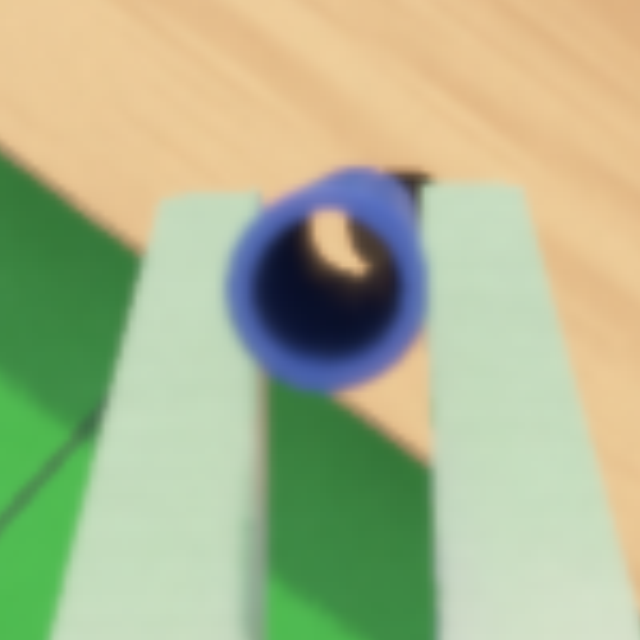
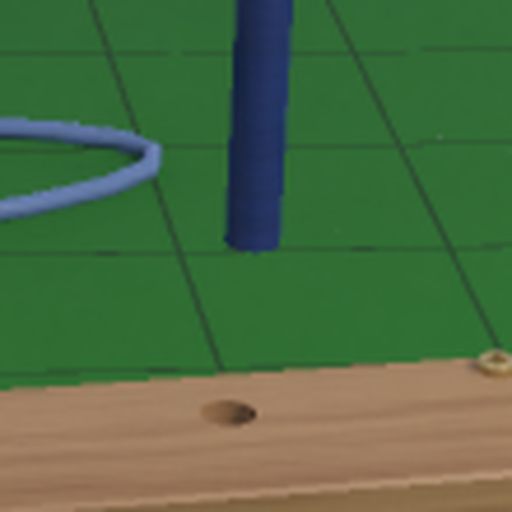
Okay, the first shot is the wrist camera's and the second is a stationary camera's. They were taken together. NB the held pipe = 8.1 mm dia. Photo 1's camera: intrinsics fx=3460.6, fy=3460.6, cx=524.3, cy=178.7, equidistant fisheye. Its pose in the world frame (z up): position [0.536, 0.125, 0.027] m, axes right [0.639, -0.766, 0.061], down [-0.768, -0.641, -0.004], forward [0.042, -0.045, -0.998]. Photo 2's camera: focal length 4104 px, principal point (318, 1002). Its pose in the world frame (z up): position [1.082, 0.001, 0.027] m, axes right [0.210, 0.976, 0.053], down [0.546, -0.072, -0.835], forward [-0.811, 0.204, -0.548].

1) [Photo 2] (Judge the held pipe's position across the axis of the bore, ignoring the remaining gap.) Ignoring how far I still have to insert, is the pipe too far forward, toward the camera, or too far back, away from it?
It's too far back.

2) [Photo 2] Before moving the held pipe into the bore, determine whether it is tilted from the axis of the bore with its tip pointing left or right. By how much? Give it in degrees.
0.2° left

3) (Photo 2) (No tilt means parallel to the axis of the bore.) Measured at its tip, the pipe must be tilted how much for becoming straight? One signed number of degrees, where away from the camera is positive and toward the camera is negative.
+1.7°

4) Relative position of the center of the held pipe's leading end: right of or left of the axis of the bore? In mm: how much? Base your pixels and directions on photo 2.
2 mm right
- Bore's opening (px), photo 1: (402, 224)
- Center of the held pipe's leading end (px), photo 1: (358, 225)
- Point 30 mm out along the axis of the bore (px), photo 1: (414, 228)
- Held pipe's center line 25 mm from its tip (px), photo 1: (353, 236)
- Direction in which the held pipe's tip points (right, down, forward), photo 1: [-0.04, -0.01, 1.00]
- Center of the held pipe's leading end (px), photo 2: (252, 242)
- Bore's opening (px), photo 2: (227, 413)
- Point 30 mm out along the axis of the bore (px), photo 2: (236, 222)
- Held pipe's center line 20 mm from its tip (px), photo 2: (258, 109)
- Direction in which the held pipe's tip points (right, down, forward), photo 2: [-0.06, 0.85, 0.52]
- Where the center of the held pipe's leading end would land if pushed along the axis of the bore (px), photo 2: (244, 405)
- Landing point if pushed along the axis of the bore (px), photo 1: (353, 222)

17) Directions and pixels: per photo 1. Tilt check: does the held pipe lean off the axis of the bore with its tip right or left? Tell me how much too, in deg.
1.5° right
